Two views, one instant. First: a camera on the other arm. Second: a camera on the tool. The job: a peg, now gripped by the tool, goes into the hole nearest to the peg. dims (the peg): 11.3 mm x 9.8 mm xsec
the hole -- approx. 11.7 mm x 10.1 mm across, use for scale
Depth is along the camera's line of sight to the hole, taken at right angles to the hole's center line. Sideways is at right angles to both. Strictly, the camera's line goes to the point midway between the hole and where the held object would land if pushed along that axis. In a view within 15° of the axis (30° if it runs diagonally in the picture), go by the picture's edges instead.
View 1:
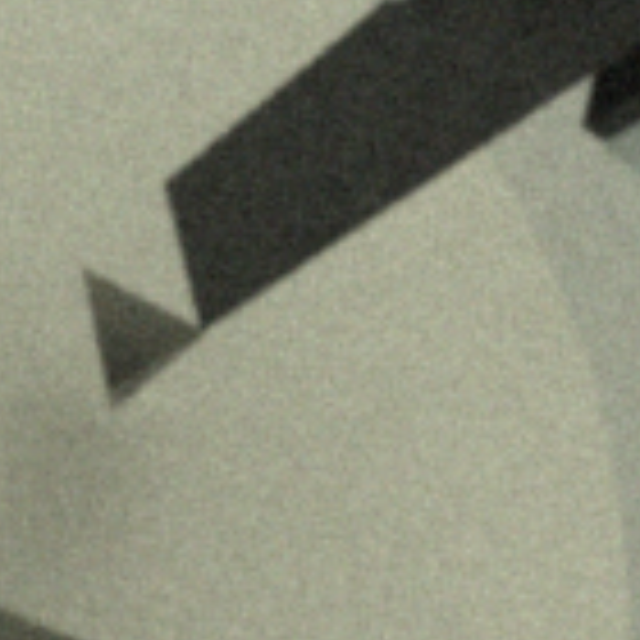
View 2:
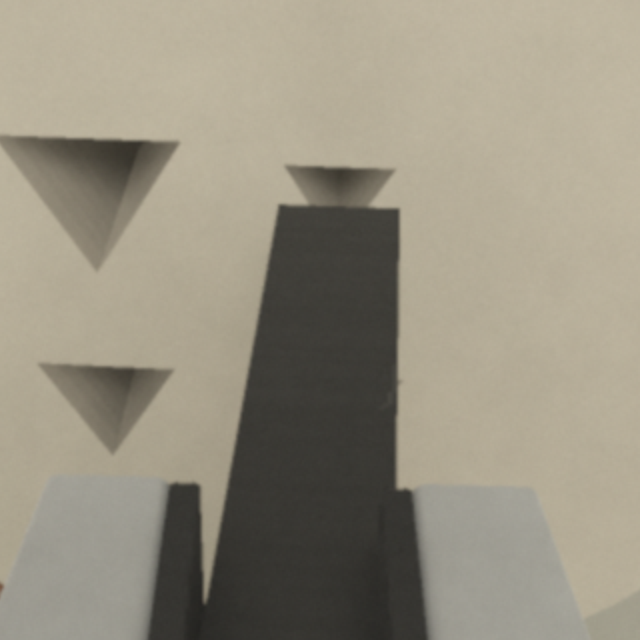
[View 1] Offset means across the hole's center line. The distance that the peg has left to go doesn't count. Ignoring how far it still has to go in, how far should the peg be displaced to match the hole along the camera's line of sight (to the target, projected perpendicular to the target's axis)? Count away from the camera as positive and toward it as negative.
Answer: -2.5 mm

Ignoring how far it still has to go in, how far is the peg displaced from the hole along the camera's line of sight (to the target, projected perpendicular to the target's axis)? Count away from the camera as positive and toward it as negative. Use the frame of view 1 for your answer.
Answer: +2.5 mm

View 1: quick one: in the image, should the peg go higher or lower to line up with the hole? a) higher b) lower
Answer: b

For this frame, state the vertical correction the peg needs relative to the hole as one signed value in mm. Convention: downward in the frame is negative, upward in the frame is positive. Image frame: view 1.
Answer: -1.7 mm

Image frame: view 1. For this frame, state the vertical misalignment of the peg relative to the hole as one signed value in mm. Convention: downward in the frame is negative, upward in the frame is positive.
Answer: +1.7 mm

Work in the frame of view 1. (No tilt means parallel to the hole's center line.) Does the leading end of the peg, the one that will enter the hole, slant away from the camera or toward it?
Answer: away

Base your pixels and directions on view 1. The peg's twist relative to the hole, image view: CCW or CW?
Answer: CCW

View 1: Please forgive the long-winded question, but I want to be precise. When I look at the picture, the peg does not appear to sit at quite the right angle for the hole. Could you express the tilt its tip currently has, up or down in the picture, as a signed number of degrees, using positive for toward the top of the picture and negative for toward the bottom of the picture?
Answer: -2°
